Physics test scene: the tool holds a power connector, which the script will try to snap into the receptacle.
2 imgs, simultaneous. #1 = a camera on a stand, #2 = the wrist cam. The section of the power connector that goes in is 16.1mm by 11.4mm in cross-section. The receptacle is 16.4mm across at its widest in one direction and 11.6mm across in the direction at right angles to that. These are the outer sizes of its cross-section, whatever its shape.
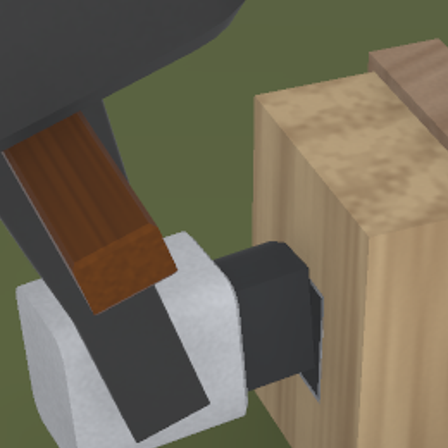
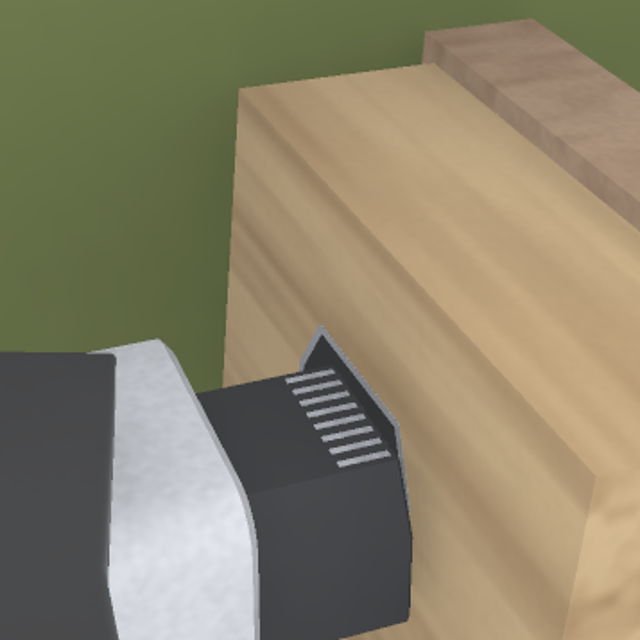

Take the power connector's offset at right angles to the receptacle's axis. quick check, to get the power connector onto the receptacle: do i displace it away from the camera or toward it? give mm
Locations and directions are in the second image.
away from the camera, 4 mm
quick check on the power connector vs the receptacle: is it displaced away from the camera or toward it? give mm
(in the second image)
toward the camera, 4 mm
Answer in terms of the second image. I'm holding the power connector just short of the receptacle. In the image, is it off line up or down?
down
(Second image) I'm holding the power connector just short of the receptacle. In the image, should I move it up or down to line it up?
up
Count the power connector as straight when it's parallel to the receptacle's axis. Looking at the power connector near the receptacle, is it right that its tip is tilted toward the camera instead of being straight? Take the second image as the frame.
Yes
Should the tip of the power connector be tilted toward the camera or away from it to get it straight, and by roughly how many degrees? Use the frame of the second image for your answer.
Away from the camera, 5.4°
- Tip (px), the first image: (293, 296)
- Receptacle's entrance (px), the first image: (302, 324)
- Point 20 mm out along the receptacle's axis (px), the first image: (161, 358)
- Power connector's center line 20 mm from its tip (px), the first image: (155, 343)
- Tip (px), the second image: (365, 477)
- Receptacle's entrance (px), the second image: (350, 444)
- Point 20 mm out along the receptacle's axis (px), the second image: (81, 507)
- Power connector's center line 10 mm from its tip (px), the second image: (227, 510)
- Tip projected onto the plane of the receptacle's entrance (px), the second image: (379, 474)
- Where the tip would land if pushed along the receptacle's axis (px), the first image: (300, 294)
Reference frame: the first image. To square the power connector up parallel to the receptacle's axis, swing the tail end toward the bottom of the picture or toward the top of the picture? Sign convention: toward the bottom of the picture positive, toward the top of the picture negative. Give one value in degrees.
-5.4
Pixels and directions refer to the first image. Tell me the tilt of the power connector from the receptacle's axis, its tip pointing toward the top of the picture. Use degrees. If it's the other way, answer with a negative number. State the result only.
5.4
